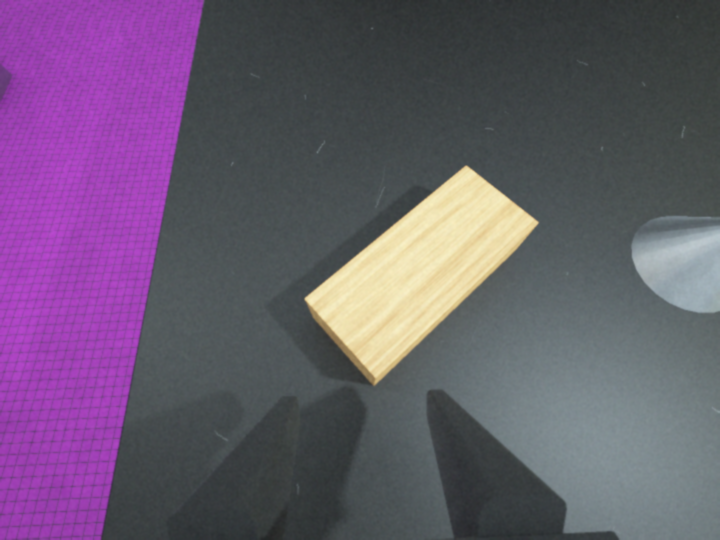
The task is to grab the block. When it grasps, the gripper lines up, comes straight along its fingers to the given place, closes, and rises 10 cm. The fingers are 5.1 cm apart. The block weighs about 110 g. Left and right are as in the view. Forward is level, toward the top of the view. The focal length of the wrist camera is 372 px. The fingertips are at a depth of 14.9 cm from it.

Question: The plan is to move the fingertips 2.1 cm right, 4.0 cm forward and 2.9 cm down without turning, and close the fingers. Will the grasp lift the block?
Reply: No

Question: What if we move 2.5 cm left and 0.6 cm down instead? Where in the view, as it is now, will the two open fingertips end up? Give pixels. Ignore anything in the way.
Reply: (240, 410) and (363, 404)
